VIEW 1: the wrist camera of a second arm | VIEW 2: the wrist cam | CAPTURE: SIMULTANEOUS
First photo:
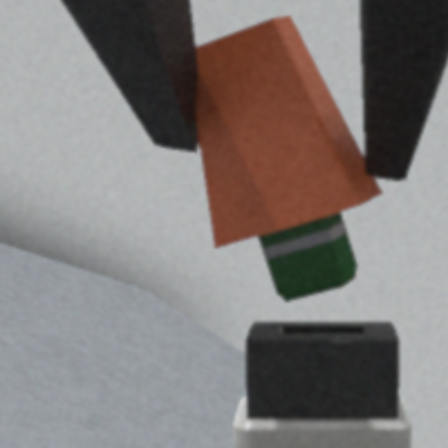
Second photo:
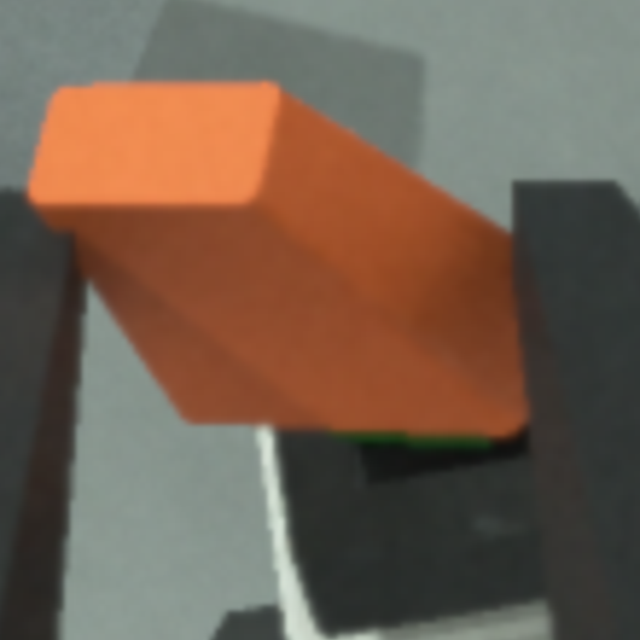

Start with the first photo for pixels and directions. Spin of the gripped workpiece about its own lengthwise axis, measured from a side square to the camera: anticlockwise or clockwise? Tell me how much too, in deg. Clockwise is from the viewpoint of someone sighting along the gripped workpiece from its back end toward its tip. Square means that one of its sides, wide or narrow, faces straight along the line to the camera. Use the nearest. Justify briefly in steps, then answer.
Across its tip, its midline runs from [293, 297] to [349, 282]
Square to the camera, that would run from [290, 300] to [350, 280]
So it's rolled about 24° clockwise
Answer: clockwise, 24°

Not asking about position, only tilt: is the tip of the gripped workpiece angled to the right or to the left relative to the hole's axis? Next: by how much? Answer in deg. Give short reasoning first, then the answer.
Tip at [320, 290]
20 mm back along its center line: [265, 119]
If it were straight, that would be at [320, 110]
The difference has a component of 55.3 px to the left
At about 9.02 px/mm, that's 55.3 / 9.02 = 6.1 mm
Its back end leans asin(6.1 / 20) = 18° that way, so its tip points to the right
Answer: right, 18°

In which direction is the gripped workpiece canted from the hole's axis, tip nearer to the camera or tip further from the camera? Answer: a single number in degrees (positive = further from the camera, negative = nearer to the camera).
0

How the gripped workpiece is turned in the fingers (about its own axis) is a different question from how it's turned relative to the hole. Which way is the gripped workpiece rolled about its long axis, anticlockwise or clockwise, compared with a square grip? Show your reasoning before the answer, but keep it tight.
Across its tip, its midline runs from [293, 297] to [349, 282]
Square in the fingers, that would run from [291, 299] to [350, 281]
So it's rolled about 14° clockwise
Answer: clockwise

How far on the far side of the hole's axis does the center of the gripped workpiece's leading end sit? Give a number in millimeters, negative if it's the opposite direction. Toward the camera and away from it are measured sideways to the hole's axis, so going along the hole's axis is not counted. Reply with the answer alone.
-1.7

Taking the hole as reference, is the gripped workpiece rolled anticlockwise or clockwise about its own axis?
clockwise

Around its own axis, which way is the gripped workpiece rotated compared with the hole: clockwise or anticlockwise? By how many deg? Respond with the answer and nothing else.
clockwise, 21°

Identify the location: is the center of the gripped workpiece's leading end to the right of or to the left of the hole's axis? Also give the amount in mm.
left, 0.2 mm
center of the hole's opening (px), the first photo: [322, 329]
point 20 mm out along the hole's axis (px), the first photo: [322, 154]
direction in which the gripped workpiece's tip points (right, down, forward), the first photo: [0.31, 0.92, 0.24]
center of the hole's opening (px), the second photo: [441, 416]
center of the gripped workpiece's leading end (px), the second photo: [432, 403]
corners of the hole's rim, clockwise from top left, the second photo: [339, 380], [525, 346], [545, 453], [356, 487]
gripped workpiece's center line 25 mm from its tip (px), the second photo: [201, 188]
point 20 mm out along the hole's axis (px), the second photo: [396, 221]
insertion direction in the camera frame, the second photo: [0.13, 0.49, 0.86]
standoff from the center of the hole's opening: 4.8 mm
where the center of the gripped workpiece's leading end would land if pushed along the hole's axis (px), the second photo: [442, 446]
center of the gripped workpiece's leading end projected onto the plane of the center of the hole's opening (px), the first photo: [320, 332]
